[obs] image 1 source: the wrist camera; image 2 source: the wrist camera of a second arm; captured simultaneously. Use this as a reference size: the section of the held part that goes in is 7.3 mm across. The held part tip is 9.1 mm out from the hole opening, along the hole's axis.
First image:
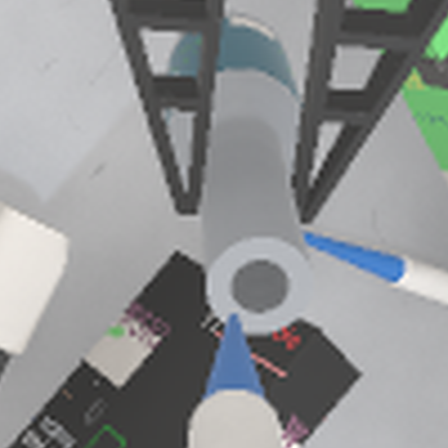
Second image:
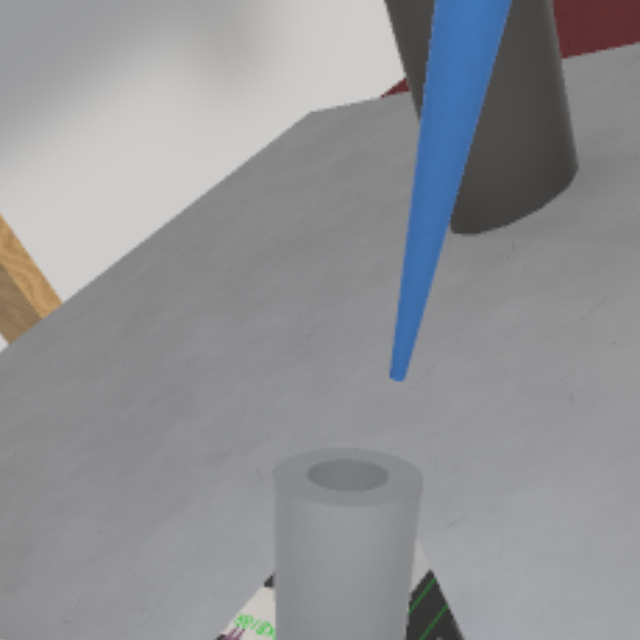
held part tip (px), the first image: (233, 319)
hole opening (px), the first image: (259, 286)
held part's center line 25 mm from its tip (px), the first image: (234, 371)
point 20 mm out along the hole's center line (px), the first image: (271, 361)
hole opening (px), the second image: (348, 474)
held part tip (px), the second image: (397, 376)
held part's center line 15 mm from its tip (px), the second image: (435, 187)
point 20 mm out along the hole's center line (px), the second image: (359, 235)
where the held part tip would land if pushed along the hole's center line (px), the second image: (389, 473)
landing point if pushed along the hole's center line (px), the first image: (230, 287)
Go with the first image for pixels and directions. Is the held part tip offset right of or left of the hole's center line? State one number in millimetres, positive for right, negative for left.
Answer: -4.0
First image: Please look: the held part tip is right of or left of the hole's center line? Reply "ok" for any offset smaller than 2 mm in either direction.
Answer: left
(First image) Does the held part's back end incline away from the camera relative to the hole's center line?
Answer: no
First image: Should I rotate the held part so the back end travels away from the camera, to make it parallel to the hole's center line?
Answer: yes
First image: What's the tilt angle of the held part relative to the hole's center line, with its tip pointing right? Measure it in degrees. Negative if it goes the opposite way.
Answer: 0.8
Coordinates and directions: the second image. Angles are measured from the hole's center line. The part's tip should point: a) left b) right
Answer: b
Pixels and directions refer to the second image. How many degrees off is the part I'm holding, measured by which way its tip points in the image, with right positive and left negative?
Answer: -5.8°
